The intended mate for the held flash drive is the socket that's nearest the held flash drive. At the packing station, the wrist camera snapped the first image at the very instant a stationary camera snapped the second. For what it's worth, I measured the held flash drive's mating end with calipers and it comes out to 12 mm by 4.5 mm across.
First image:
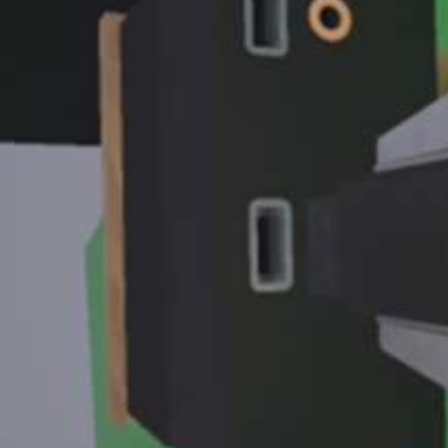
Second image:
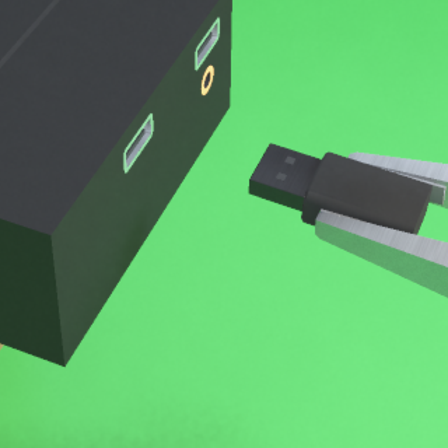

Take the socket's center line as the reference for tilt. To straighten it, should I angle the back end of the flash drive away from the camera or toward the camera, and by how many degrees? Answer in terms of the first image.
Toward the camera, 2.9 degrees
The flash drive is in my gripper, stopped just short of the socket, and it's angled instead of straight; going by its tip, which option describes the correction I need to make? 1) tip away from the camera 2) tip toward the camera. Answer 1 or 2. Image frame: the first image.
1
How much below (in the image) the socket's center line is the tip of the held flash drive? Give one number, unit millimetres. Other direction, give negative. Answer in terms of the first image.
0
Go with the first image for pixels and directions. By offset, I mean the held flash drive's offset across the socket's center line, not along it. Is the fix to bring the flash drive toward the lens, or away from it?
Away from the lens, 4 mm.
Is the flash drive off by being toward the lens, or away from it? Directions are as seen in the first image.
Toward the lens, 4 mm.
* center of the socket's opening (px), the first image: [271, 245]
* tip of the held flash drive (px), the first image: [323, 247]
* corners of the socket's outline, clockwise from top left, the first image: [255, 206], [284, 206], [286, 283], [257, 284]
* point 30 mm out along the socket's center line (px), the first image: [356, 242]
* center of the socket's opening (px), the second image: [138, 142]
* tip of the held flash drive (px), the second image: [258, 167]
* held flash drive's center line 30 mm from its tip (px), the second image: [398, 213]
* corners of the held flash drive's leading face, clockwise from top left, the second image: [270, 141], [268, 157], [247, 194], [249, 178]
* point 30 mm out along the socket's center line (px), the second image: [268, 182]
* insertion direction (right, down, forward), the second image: [-0.92, -0.25, 0.30]
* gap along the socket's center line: 28 mm
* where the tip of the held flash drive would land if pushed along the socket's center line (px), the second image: [137, 131]
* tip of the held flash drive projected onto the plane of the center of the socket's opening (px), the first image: [248, 248]
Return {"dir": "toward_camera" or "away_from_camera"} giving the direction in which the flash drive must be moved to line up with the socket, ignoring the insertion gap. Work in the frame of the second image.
{"dir": "away_from_camera"}
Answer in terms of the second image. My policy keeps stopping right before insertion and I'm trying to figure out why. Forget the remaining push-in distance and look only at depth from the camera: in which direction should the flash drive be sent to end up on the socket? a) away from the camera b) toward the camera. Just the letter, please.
a
